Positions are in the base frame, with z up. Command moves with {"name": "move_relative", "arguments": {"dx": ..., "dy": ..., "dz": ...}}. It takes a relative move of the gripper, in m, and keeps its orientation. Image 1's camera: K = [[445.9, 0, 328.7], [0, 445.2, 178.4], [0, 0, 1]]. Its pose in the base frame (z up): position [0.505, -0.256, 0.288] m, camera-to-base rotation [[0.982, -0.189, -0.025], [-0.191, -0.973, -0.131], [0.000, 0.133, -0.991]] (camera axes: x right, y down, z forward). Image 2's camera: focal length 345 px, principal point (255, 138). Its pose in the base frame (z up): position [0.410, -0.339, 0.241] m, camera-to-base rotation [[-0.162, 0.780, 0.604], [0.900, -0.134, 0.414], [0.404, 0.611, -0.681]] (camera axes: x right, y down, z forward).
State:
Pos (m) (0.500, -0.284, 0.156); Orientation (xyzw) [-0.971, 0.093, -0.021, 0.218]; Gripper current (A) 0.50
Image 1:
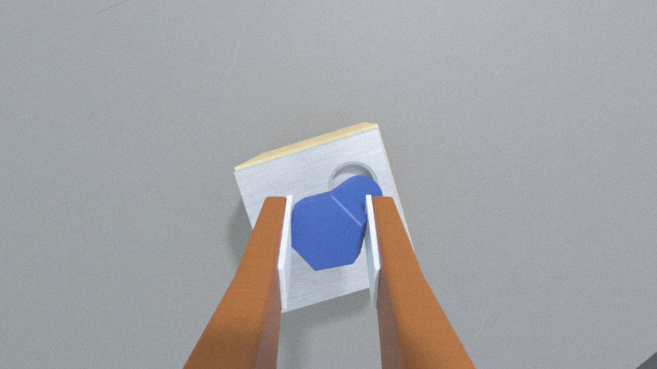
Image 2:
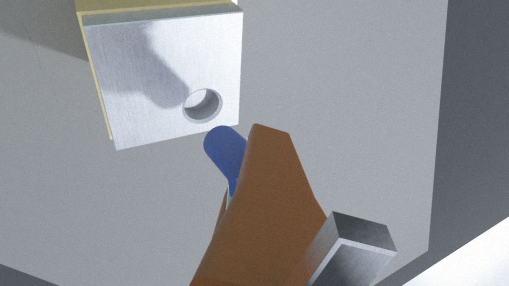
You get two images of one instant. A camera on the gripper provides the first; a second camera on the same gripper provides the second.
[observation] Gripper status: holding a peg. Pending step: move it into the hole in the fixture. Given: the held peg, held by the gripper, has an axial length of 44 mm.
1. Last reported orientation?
[-0.971, 0.093, -0.021, 0.218]

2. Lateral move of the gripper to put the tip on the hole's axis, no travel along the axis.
{"name": "move_relative", "arguments": {"dx": -0.001, "dy": 0.000, "dz": 0.000}}

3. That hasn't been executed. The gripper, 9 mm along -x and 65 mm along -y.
{"name": "move_relative", "arguments": {"dx": -0.009, "dy": -0.065, "dz": 0.000}}
